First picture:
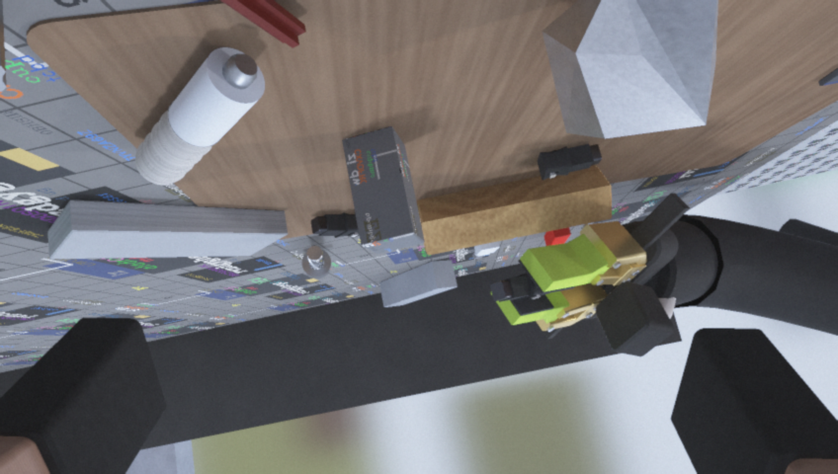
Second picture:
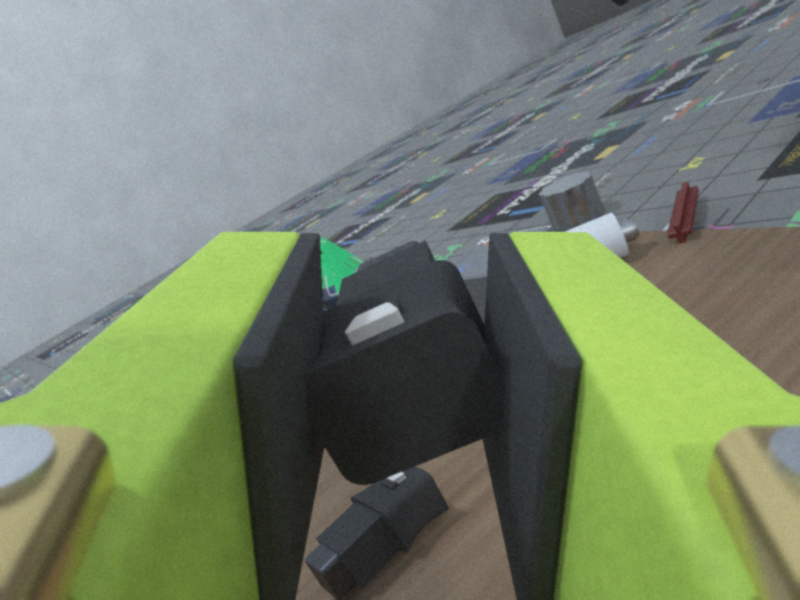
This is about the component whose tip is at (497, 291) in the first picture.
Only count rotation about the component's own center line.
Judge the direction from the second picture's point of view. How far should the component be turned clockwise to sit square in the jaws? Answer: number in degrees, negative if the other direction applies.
26
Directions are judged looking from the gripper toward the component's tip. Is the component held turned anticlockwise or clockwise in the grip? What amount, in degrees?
26° anticlockwise
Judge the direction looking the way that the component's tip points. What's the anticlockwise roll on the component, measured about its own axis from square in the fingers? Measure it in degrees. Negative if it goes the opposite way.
26
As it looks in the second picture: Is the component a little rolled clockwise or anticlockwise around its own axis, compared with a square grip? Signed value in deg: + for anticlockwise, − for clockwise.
26
